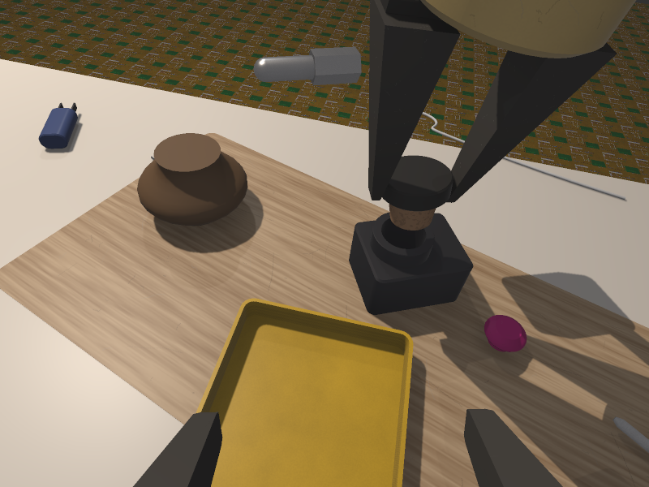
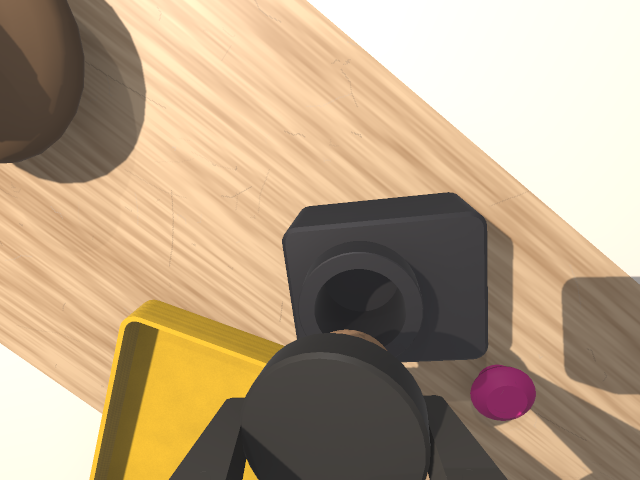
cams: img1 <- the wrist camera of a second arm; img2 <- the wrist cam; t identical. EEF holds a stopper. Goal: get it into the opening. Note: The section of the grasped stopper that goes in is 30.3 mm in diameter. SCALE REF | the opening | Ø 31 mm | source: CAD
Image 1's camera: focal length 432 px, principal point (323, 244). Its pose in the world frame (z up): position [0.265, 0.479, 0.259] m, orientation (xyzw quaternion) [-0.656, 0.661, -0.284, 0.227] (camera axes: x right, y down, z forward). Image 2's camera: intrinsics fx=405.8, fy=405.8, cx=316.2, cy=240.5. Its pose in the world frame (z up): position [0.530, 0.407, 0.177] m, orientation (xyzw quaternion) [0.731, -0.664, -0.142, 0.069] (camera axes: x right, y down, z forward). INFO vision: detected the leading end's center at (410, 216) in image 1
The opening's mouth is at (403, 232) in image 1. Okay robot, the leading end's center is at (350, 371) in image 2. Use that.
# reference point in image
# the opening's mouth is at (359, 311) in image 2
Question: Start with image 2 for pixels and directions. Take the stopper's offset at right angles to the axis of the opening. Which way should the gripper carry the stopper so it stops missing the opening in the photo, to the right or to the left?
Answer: It should carry it to the right.
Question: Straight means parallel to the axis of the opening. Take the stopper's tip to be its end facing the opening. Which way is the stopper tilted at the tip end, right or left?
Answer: Right
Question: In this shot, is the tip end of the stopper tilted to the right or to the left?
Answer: It's tilted to the right.
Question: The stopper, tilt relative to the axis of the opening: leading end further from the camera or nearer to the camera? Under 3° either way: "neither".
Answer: Further
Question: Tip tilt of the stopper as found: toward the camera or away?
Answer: As found, the tip is tilted 6° away from the camera.
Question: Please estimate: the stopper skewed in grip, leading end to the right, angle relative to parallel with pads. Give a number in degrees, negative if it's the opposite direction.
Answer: +11
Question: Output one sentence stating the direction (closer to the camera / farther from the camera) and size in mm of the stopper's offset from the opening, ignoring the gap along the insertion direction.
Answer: The stopper is 8.2 mm farther from the camera.
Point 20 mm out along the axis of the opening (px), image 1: (410, 210)
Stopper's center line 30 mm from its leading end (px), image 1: (415, 176)
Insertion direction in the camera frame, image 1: [-0.07, 0.67, 0.74]
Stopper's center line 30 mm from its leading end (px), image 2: (331, 438)
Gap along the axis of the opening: 22.4 mm
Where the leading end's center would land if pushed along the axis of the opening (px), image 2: (352, 332)
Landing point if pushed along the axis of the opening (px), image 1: (403, 241)
